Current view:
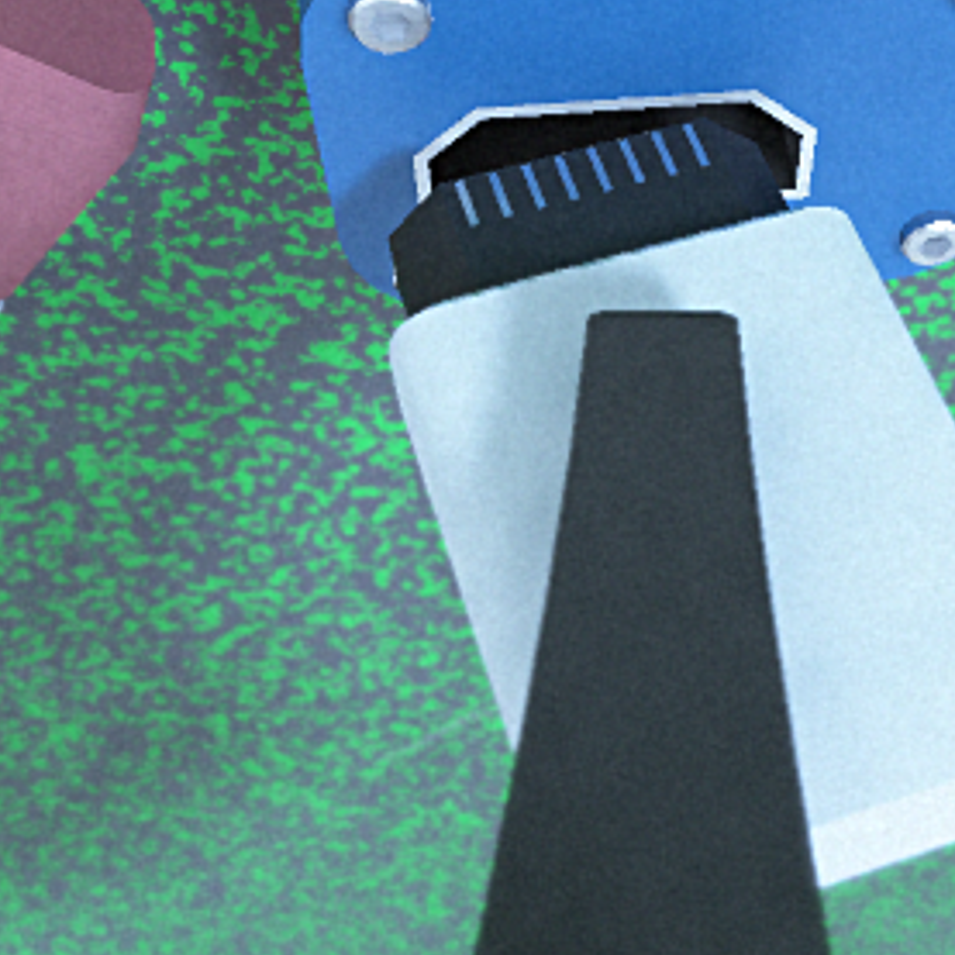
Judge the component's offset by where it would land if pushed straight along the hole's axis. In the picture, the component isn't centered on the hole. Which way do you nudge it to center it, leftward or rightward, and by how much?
Rightward, 2.9 mm
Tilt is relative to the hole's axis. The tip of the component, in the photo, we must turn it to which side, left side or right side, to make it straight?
right
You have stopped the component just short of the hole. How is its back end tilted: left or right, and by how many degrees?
Right, 12°
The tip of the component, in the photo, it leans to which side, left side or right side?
left
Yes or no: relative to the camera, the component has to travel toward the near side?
No
